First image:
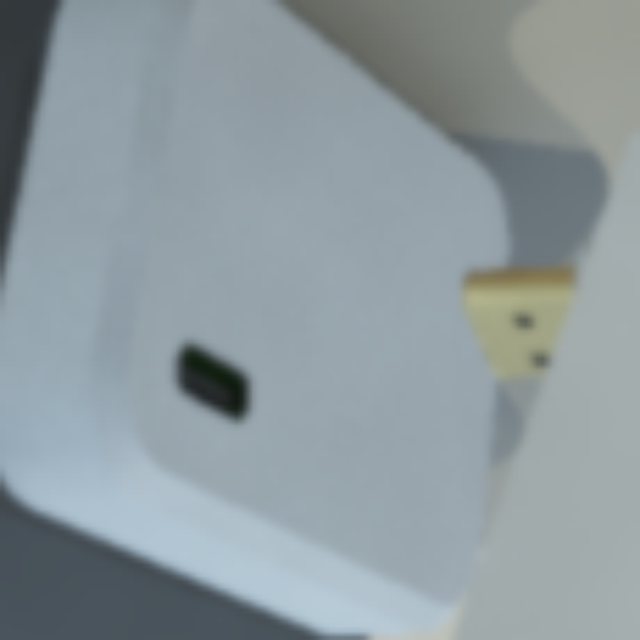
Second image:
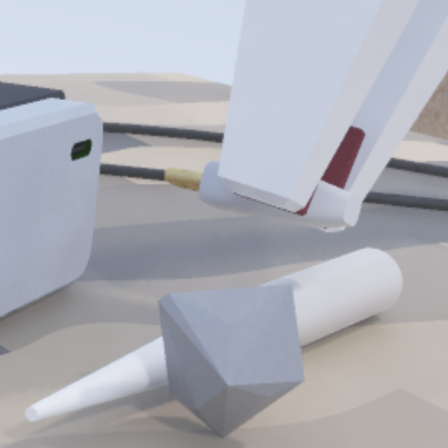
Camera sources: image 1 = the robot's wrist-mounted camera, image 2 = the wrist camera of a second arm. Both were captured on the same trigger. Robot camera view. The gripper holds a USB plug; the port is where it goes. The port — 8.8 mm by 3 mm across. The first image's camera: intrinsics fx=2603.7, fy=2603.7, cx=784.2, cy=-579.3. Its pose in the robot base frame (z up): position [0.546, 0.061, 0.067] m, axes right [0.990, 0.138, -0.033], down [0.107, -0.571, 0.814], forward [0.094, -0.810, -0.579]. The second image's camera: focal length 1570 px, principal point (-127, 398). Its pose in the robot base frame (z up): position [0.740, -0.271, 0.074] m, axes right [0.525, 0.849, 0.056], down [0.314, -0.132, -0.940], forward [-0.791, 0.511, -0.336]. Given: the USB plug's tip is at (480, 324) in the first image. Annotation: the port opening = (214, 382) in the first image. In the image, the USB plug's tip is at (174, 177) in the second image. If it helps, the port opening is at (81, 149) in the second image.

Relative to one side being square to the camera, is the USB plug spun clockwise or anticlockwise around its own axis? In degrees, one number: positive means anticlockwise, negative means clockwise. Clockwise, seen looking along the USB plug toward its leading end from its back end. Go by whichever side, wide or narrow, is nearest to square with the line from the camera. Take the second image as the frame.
-6
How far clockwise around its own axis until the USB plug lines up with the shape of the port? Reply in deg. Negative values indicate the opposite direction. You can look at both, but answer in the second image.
-18
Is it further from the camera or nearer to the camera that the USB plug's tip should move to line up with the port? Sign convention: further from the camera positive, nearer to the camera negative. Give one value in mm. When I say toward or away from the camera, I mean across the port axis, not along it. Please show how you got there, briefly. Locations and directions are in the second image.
The second image: leading end at (174, 177), port at (81, 149)
The first image: leading end at (480, 324), port at (214, 382)
Let g be the gap along the axis, d the offset away from the second image's camera, and s the offset downward in the second image
s ≈ 2.1 mm
In the second image it looks 15.9 mm out along the axis: 0.92 g + 0.38 d = 15.9
In the first image it looks 14.8 mm out along the axis: 0.86 g - 0.45 d + 0.24 s = 14.8
Solving: g = 17.0 mm, d = 0.7 mm
=> -0.7
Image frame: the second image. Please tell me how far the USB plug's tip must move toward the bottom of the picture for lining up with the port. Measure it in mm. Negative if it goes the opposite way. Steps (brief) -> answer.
Leading end at (174, 177), port at (81, 149)
Gap along the axis ≈ 16.9 mm
Pushed straight in, it lands at (80, 162)
Its miss has a component of 12.5 px toward the bottom of the picture
Scale that way ≈ 5.94 px/mm
Offset = 12.5 / 5.94 = 2.1 mm
=> -2.1
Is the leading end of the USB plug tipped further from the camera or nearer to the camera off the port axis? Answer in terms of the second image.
further
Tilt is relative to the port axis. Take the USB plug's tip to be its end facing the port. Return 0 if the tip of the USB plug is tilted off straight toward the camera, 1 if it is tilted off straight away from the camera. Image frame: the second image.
1
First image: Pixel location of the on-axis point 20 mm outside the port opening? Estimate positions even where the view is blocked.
(528, 361)
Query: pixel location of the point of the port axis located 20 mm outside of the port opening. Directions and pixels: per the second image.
(192, 167)
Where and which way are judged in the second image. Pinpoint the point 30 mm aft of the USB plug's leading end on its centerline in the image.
(347, 209)
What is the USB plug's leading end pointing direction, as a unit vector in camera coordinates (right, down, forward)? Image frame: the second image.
[-0.80, -0.24, 0.55]
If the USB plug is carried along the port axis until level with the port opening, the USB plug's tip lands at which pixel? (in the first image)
(218, 343)
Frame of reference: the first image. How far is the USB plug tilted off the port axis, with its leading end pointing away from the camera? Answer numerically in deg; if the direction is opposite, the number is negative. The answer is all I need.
-6
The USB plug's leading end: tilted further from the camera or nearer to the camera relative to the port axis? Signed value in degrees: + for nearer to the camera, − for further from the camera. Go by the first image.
6
